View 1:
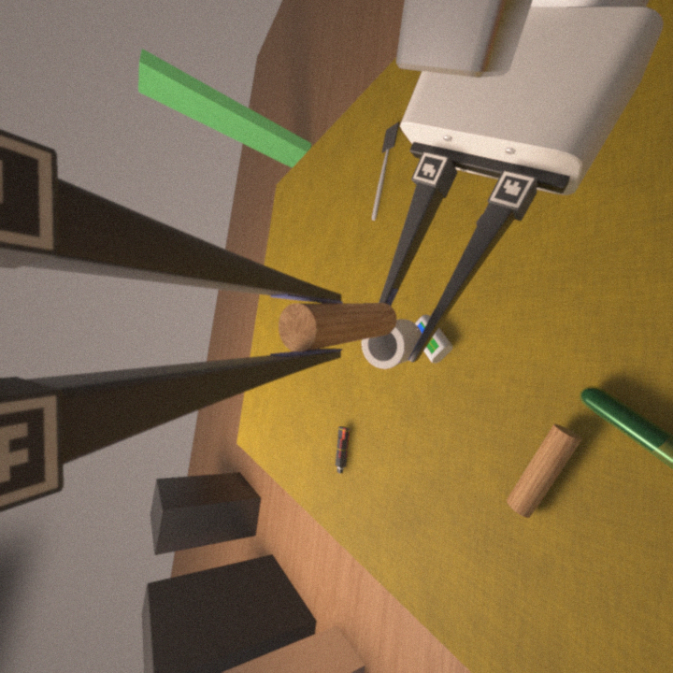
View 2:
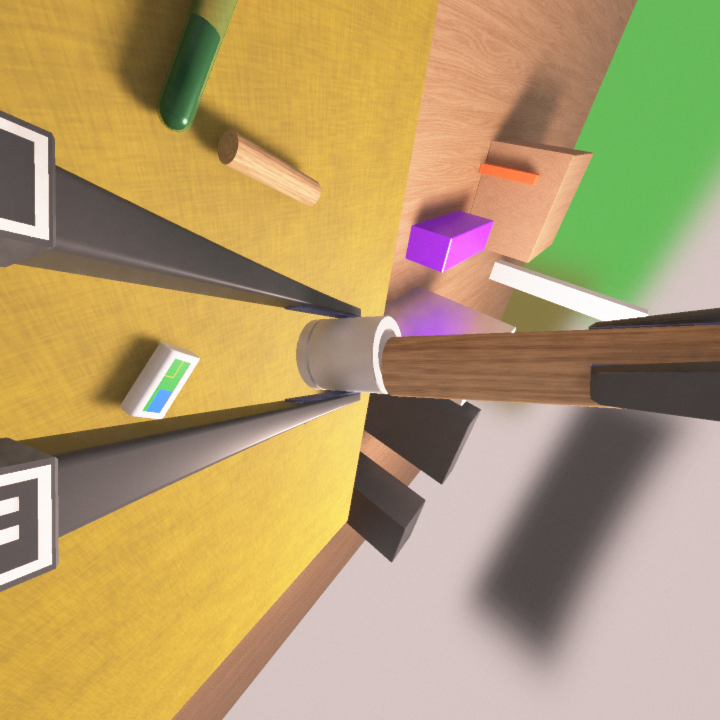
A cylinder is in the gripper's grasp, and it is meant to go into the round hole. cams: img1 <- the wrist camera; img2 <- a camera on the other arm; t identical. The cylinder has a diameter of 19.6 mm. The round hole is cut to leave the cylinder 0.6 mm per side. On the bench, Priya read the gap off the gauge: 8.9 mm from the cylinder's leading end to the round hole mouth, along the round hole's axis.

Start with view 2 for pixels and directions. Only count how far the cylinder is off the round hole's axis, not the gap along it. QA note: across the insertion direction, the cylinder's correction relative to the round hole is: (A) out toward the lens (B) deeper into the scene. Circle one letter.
B
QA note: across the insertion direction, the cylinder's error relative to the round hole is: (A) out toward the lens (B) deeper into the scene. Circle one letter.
A
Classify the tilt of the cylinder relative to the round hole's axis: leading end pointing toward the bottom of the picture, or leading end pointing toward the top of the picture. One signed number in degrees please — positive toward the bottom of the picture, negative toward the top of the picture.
+0.7
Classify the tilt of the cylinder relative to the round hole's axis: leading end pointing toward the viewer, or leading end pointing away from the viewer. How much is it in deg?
away, 0.7°
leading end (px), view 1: (381, 319)
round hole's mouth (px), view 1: (382, 345)
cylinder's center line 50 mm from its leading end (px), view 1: (336, 323)
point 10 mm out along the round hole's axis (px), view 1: (374, 347)
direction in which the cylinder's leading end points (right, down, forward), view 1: [0.55, -0.09, 0.83]
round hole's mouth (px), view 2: (389, 354)
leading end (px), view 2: (393, 366)
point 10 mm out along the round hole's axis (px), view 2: (414, 354)
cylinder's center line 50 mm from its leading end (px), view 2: (570, 367)
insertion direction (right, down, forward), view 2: [-0.88, -0.01, 0.47]
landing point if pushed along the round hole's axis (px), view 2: (369, 365)
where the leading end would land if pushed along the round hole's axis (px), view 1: (388, 318)
